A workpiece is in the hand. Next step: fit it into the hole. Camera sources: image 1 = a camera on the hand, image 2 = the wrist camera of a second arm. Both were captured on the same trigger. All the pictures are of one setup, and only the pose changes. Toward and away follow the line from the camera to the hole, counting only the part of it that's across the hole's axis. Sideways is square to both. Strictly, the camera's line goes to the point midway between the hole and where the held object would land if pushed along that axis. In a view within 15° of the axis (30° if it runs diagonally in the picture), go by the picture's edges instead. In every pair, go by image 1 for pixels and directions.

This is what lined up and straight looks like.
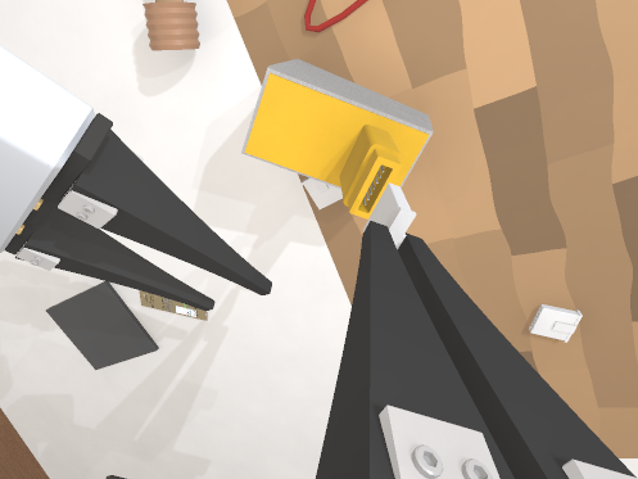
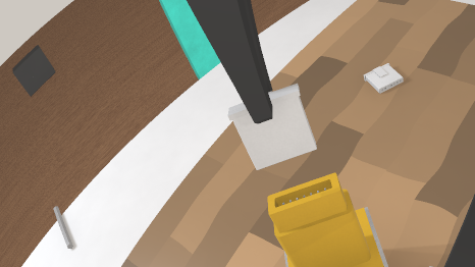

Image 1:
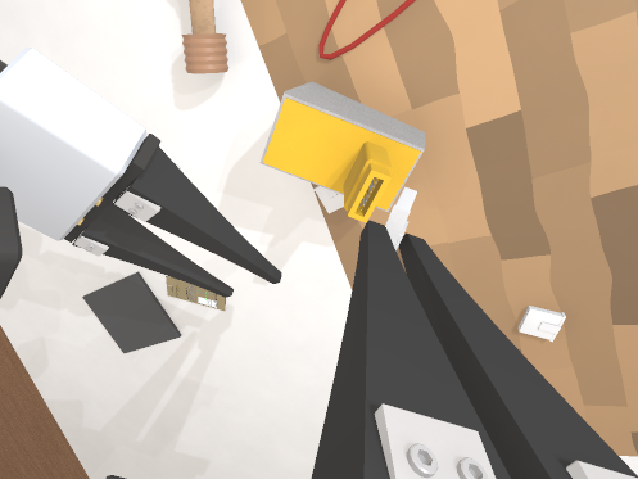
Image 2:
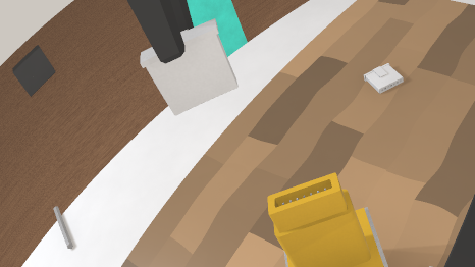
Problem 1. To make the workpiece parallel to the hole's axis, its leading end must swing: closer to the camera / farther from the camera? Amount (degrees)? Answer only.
closer, 9 deg

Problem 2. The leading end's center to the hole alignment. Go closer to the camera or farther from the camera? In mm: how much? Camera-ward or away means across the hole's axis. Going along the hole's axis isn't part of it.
farther, 13.7 mm

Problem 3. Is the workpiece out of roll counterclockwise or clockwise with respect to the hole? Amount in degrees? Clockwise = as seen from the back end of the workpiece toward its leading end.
counterclockwise, 8 deg
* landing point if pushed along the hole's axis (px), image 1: (387, 169)
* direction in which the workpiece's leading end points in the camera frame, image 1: [0.42, -0.43, 0.80]

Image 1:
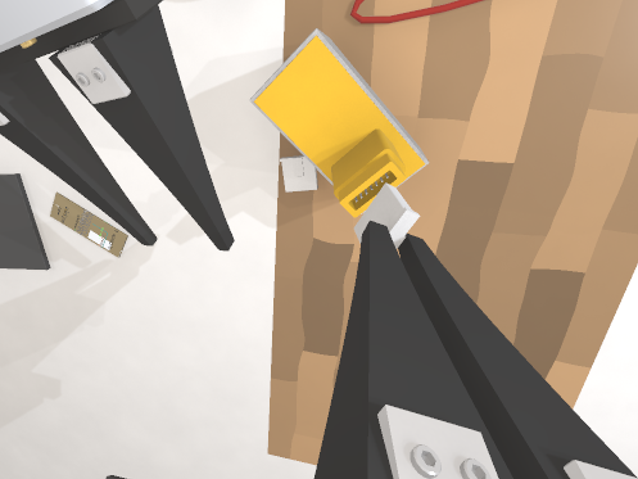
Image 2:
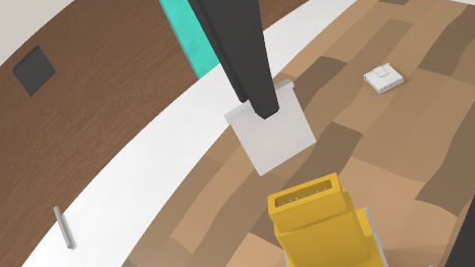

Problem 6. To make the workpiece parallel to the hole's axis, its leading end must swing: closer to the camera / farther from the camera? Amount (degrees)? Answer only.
farther, 3 deg

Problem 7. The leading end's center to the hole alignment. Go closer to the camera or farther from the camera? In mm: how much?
farther, 2.0 mm

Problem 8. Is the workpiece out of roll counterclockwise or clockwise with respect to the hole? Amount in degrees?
counterclockwise, 18 deg
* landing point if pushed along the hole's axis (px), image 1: (367, 188)
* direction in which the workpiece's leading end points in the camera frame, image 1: [-0.06, -0.54, 0.84]
